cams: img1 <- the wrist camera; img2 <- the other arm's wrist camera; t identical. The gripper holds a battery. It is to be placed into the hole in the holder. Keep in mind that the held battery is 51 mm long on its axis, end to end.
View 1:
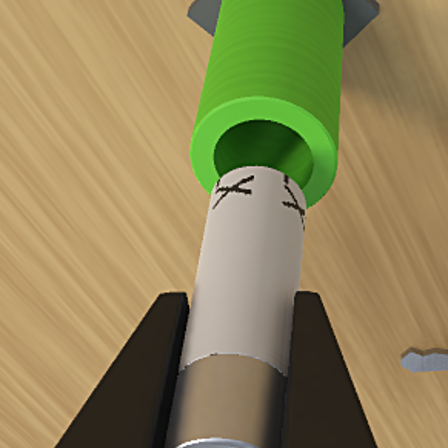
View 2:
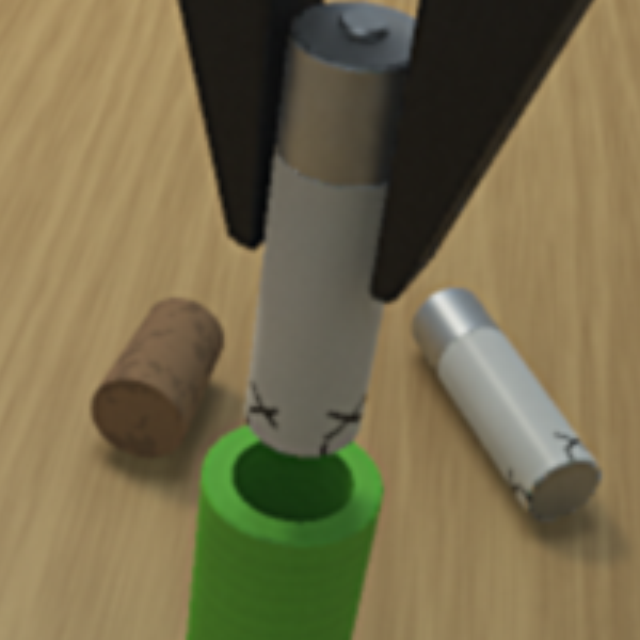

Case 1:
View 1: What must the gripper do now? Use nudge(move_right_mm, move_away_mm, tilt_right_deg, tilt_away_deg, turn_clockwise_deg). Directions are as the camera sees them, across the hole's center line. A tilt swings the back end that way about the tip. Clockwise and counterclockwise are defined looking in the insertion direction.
nudge(-0.1, 0.0, 0, 0, 0)
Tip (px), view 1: (258, 203)
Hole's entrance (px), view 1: (263, 162)
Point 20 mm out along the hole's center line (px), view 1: (252, 246)
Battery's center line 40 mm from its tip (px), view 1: (231, 410)
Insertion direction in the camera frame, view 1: [0.00, -0.73, 0.68]
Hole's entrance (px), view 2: (292, 478)
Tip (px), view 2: (302, 418)
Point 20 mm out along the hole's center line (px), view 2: (312, 354)
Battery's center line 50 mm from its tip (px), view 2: (362, 32)
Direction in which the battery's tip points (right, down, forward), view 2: [-0.07, 0.69, 0.72]
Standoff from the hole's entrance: 10.1 mm
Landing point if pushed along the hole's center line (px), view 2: (293, 478)
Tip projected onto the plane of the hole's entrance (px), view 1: (264, 162)
